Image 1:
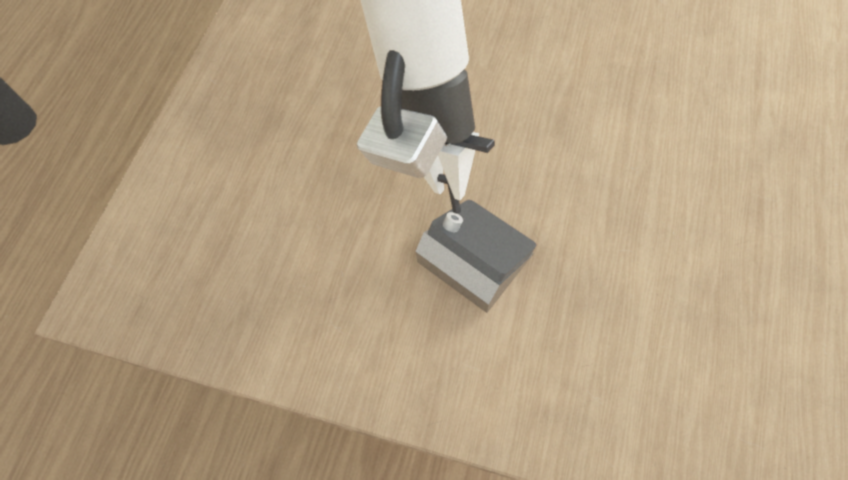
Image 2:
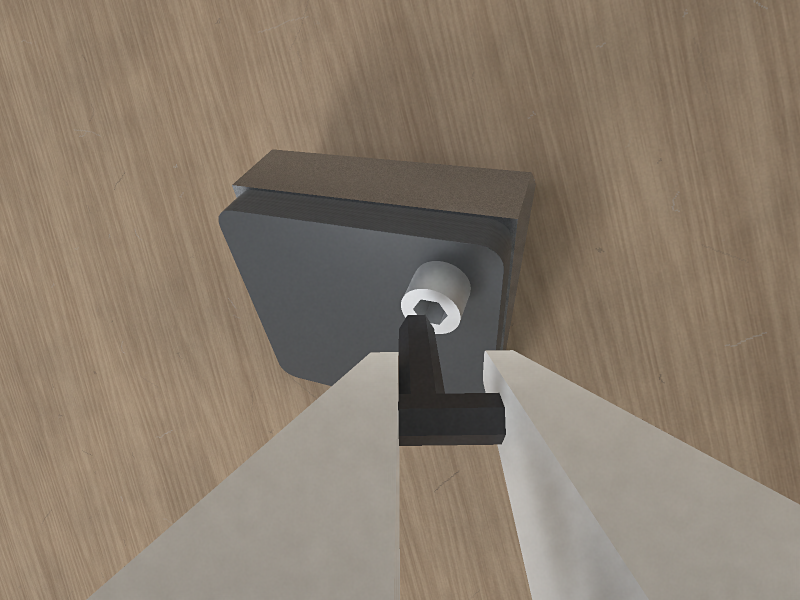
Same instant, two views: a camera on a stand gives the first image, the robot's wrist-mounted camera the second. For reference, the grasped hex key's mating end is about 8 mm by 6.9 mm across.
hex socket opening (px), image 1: (454, 217)
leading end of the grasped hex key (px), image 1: (457, 211)
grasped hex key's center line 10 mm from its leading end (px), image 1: (455, 202)
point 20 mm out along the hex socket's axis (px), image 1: (463, 199)
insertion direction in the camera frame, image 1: [-0.33, 0.76, 0.56]
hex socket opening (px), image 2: (430, 312)
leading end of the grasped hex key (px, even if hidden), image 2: (416, 328)
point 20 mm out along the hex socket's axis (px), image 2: (403, 376)
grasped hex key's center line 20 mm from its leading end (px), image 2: (420, 373)
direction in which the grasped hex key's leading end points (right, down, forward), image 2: [0.00, -0.39, 0.92]
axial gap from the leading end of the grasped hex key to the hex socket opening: 8.6 mm
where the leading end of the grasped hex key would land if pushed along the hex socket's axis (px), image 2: (427, 302)
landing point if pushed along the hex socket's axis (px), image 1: (453, 219)

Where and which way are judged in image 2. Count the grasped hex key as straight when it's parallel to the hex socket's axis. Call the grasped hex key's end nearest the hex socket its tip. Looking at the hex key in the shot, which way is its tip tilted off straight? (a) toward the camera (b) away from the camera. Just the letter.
b

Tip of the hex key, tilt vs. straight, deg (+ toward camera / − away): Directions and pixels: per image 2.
-28.3°

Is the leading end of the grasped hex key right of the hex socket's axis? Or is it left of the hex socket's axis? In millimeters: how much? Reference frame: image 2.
1.5 mm left

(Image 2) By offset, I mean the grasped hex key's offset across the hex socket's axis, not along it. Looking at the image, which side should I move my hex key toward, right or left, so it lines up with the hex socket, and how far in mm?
Right, 1.5 mm

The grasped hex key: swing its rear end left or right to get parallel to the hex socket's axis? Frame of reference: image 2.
left

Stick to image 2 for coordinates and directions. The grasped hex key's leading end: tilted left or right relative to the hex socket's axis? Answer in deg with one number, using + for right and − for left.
-11.8

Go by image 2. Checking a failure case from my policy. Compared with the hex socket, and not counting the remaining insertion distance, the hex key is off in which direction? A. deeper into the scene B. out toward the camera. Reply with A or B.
B

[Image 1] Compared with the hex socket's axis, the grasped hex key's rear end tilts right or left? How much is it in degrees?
26.3° left

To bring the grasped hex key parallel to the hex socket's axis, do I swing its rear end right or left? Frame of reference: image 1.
right

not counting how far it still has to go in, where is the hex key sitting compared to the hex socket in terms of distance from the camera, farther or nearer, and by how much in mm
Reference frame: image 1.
nearer, 3.2 mm

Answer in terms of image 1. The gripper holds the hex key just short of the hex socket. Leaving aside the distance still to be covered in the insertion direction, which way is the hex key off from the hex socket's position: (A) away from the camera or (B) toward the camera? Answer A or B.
B
